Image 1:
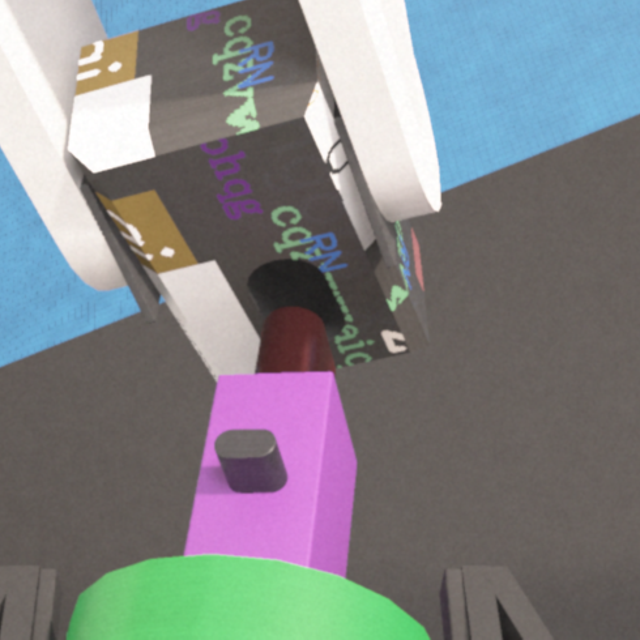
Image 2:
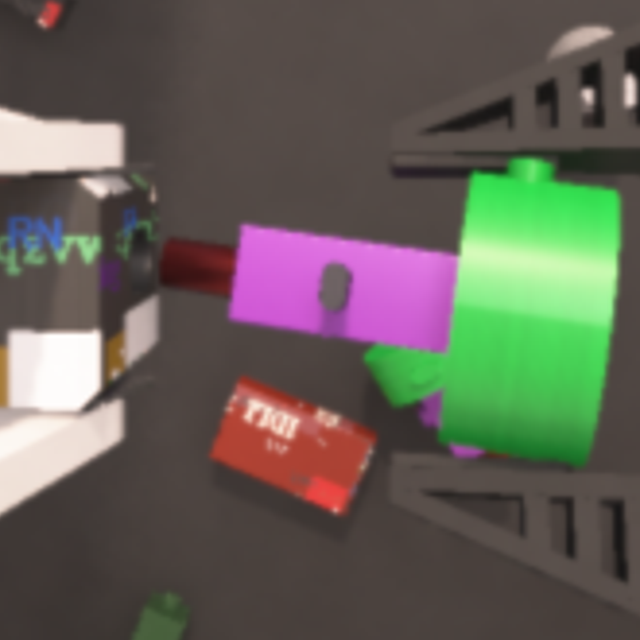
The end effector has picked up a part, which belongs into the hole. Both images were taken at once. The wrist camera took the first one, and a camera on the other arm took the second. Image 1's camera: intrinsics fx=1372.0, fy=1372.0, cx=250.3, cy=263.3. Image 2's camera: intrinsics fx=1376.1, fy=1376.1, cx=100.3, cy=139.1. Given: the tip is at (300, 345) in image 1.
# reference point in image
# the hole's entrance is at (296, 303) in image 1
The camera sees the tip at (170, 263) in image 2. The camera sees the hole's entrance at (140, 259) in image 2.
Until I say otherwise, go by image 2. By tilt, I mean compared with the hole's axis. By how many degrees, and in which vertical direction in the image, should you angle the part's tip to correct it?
7° down

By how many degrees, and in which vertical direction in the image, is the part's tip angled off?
7° up

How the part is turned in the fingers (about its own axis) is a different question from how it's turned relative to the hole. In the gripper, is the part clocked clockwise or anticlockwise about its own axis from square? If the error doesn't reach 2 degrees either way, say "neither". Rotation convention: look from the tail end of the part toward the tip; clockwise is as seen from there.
Anticlockwise

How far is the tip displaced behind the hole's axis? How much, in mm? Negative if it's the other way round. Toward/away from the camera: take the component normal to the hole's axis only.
2.7

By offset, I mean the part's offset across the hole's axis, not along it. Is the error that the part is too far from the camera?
Yes

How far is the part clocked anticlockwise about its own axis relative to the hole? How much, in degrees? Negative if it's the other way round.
-7

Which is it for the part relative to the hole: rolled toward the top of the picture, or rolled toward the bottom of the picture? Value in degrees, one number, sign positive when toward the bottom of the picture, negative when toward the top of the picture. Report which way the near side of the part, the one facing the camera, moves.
-7

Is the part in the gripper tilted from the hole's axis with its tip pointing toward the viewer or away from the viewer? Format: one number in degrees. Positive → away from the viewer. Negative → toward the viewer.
4

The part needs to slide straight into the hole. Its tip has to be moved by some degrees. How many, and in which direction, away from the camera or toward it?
4 degrees, toward the camera.

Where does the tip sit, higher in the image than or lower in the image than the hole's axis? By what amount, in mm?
0.4 mm lower
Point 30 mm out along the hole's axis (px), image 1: (305, 575)
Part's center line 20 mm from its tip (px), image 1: (275, 516)
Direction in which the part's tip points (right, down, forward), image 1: [0.14, -0.73, 0.67]
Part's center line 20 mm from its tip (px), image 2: (336, 288)
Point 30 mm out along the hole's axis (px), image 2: (397, 264)
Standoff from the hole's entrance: 3.2 mm
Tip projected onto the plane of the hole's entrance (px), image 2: (144, 262)
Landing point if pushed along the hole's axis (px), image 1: (299, 320)
